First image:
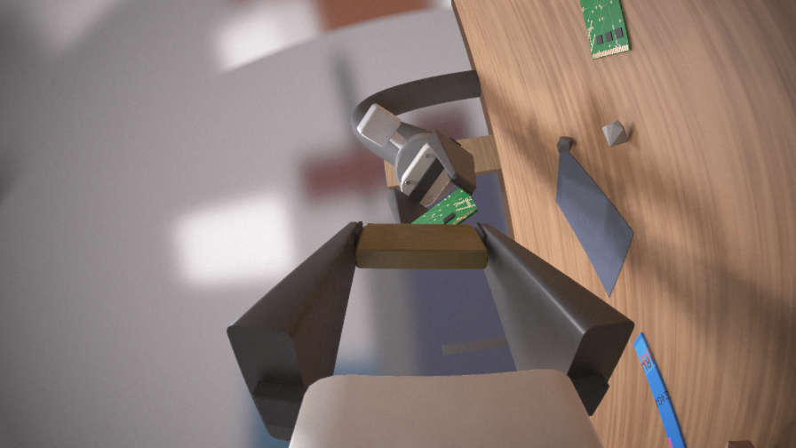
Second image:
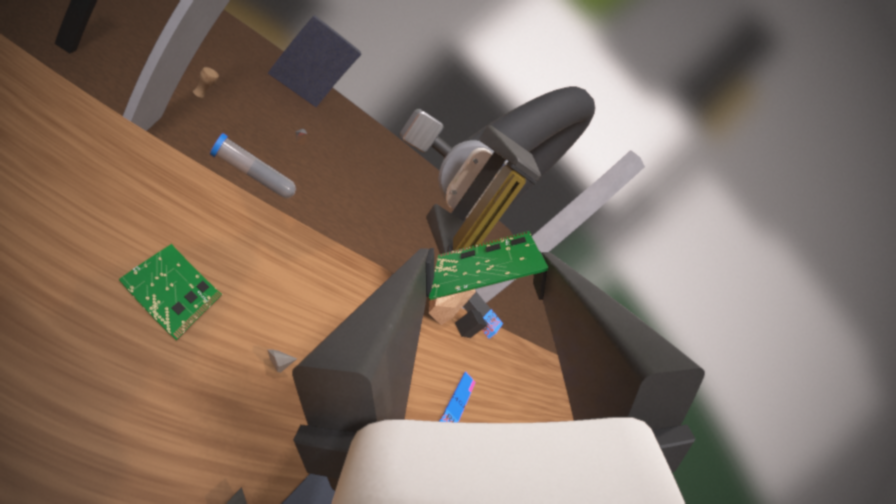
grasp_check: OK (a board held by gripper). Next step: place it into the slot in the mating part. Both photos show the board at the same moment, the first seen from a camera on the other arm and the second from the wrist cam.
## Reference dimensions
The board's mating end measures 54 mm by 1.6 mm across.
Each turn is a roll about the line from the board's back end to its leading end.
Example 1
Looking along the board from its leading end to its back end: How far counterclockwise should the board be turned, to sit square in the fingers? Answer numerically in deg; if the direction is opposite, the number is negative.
17
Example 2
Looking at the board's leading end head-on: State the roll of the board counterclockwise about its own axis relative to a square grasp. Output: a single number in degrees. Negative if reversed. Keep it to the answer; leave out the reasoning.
-17
